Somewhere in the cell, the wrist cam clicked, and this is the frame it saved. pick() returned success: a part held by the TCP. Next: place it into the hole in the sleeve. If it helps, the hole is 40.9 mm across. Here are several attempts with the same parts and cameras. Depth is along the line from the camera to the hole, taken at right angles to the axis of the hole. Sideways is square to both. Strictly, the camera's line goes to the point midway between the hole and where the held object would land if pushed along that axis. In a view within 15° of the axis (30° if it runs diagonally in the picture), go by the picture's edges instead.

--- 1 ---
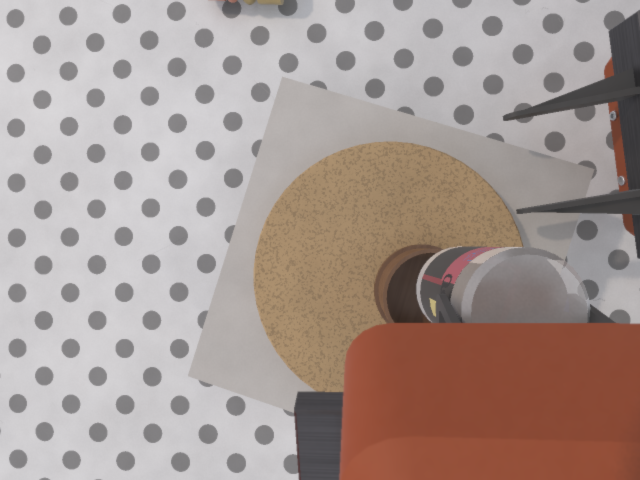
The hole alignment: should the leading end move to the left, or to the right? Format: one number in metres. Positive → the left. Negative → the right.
0.0077
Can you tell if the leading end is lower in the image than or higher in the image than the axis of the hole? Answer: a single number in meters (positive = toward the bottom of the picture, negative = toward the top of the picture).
-0.0055
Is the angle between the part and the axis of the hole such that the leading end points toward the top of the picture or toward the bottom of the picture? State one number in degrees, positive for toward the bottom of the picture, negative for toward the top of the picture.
0
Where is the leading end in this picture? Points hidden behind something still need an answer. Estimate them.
(457, 289)
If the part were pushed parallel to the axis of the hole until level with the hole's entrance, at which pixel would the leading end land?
(449, 286)

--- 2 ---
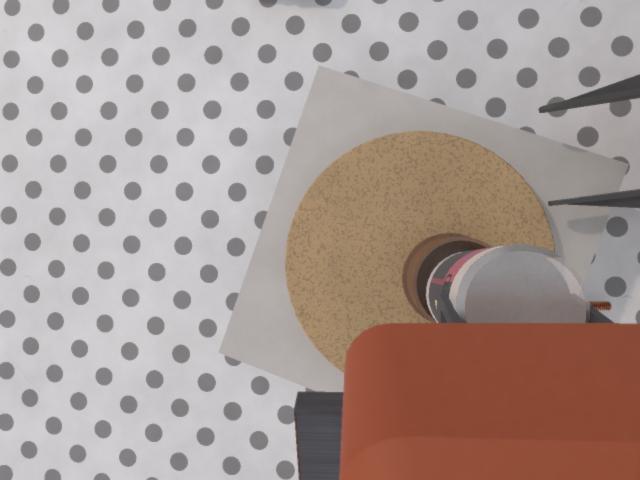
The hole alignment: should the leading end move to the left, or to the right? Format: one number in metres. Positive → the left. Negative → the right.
-0.0013
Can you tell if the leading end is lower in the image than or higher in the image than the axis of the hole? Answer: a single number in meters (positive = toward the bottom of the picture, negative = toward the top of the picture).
0.0018
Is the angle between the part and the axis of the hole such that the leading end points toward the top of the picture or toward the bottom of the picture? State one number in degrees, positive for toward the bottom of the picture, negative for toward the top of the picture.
4
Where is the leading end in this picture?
(469, 294)
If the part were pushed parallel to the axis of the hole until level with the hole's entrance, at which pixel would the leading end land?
(458, 288)

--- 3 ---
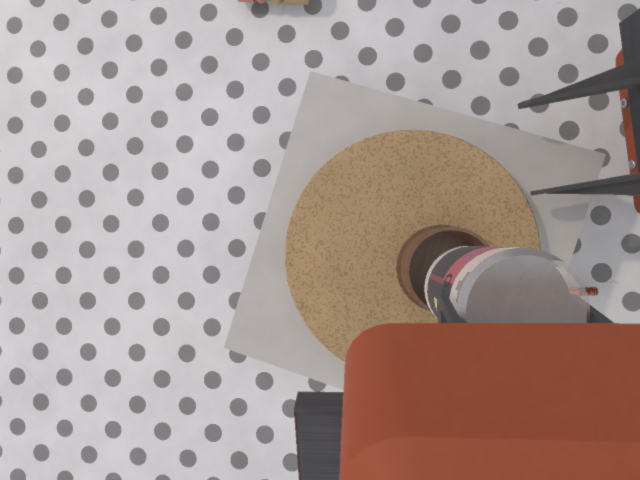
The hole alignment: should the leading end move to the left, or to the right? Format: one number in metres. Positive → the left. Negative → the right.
-0.0003
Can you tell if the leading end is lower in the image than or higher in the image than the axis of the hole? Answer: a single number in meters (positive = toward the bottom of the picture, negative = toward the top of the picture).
0.0047
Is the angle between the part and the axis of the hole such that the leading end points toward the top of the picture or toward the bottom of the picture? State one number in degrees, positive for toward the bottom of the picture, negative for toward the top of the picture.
0
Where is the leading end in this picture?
(467, 288)
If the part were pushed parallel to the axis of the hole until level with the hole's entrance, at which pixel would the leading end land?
(451, 281)

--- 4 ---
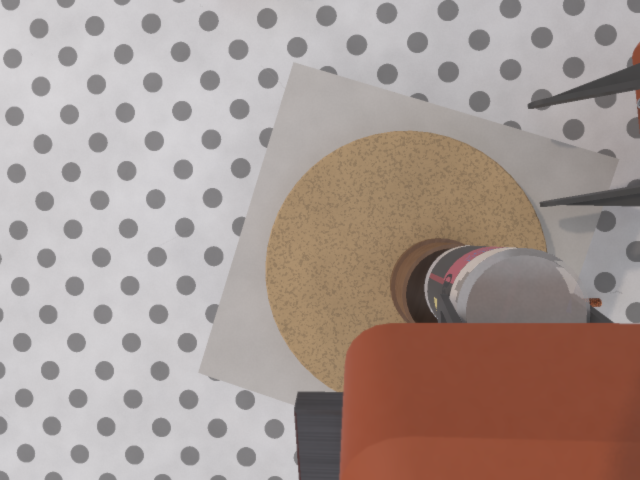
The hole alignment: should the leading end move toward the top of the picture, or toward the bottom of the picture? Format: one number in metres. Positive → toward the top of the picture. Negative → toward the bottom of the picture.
-0.0053
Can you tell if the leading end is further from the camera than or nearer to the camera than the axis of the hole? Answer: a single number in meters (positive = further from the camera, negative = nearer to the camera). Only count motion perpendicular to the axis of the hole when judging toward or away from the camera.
0.0014
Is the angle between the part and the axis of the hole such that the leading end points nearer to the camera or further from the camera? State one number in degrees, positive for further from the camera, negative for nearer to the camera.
3
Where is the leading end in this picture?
(467, 288)
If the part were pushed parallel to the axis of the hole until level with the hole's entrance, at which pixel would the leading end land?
(462, 285)

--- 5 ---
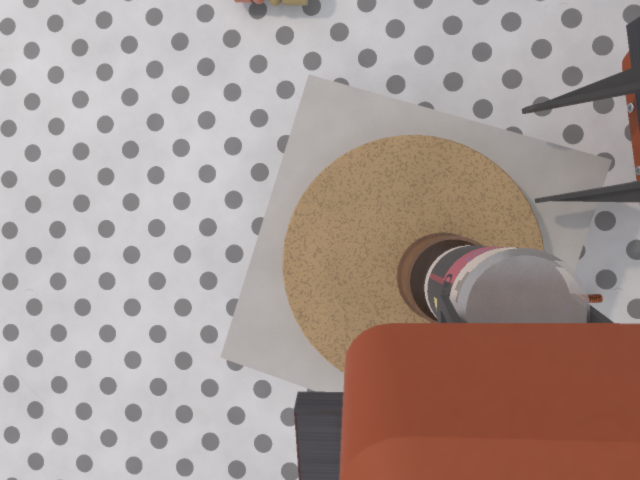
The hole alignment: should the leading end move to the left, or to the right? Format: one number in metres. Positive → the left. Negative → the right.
0.0000
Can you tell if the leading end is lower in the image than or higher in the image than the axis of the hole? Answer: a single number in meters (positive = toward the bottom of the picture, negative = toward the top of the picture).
0.0000
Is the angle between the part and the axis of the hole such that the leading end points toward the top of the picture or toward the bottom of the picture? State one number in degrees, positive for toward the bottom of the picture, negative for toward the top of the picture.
0
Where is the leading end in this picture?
(467, 288)
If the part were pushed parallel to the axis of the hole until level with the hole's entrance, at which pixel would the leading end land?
(453, 282)

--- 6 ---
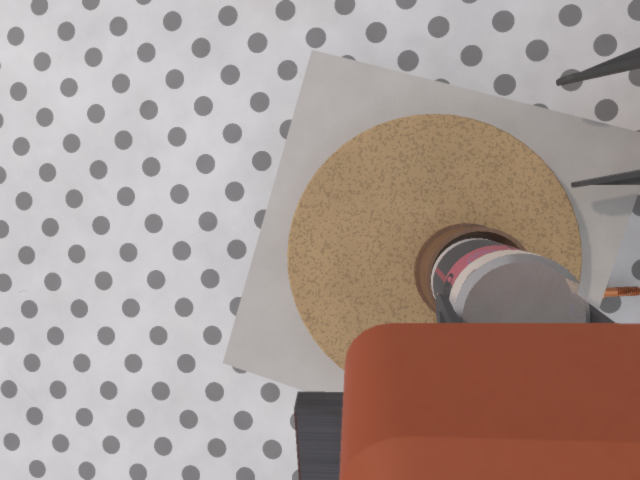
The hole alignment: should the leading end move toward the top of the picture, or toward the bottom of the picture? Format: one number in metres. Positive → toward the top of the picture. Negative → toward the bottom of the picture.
0.0013
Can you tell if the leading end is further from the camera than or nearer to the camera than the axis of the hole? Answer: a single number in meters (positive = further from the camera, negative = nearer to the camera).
-0.0026
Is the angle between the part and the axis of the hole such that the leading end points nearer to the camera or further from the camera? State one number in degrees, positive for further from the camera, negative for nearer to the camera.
1
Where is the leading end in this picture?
(474, 280)
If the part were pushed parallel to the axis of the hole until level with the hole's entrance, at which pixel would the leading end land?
(473, 279)

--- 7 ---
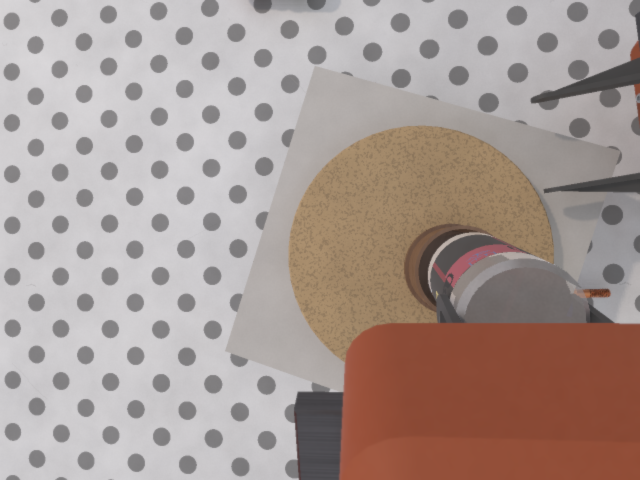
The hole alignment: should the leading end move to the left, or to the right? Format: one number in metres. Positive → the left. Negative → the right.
-0.0022
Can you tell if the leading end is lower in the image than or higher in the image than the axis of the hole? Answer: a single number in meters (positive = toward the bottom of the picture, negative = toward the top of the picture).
-0.0008
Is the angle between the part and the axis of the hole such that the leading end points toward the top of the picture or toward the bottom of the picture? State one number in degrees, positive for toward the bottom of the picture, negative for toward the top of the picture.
-9
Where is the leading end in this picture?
(471, 274)
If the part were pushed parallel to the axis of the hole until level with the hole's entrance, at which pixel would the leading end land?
(457, 270)

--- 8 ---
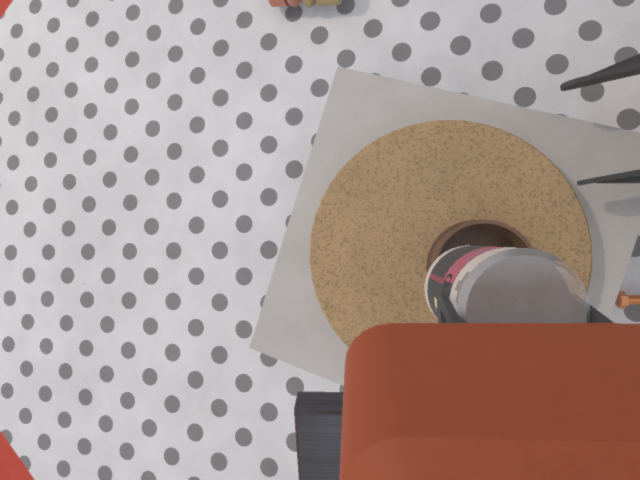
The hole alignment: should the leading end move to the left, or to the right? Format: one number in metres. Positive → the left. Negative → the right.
-0.0091
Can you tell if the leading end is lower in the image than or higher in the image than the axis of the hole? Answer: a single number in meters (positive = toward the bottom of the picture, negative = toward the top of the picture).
0.0076
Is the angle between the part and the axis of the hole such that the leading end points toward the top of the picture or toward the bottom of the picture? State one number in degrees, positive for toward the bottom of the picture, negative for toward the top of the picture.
-2
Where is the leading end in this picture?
(467, 288)
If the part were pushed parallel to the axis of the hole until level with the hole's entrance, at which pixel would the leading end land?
(463, 285)
